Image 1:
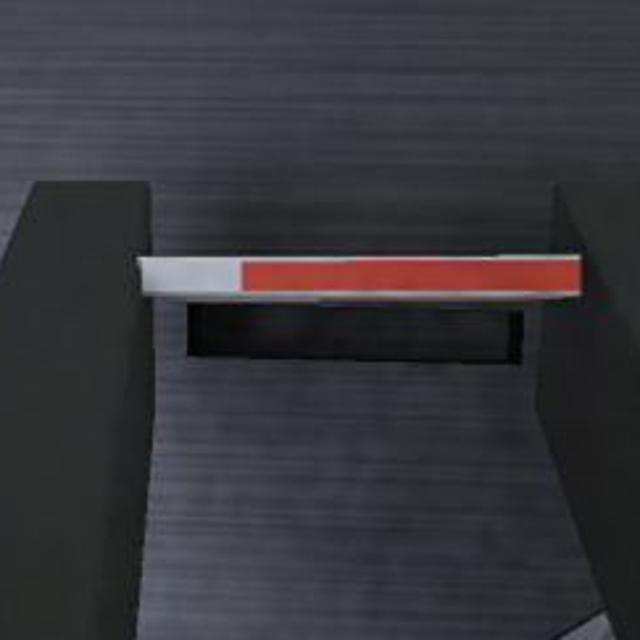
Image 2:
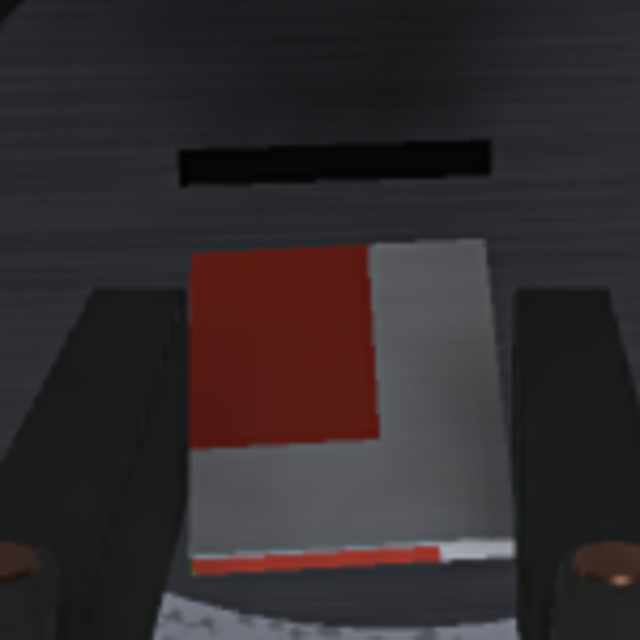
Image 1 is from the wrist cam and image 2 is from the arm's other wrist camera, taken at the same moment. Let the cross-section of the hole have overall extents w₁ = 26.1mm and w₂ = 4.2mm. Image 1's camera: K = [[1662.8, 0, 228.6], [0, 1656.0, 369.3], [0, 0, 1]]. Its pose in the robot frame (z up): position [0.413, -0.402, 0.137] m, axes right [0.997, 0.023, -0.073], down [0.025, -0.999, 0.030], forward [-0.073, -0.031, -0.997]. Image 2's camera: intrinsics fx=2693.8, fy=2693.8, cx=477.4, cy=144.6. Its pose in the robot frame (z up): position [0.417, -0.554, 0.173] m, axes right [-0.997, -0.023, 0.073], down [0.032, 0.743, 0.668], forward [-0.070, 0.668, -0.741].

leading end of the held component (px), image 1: [356, 287]
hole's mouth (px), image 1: [353, 334]
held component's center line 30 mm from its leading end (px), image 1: [357, 276]
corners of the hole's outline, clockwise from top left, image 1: [187, 303], [524, 310], [522, 365], [186, 357]
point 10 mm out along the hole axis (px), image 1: [354, 335]
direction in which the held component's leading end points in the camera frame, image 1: [0.07, -0.03, 1.00]
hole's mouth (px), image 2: [335, 162]
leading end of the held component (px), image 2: [338, 253]
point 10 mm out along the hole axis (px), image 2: [339, 246]
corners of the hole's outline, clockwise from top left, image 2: [176, 149], [492, 138], [491, 176], [179, 186]
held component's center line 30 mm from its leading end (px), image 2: [352, 536]
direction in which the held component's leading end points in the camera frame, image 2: [-0.07, -0.67, 0.74]
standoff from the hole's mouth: 7.2 mm
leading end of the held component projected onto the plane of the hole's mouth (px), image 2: [335, 193]
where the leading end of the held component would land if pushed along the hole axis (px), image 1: [355, 289]
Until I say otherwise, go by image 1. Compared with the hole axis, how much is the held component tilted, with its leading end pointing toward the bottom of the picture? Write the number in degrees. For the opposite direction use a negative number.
0.0
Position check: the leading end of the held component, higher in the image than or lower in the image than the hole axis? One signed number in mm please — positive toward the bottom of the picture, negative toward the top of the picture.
-3.5
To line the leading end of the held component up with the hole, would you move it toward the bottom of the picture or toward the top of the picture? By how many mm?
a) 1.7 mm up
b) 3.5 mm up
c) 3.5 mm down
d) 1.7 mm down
c
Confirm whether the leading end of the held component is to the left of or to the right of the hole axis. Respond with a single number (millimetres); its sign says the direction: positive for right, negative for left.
+0.1
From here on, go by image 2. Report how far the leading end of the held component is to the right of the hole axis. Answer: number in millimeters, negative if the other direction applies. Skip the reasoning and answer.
-0.1
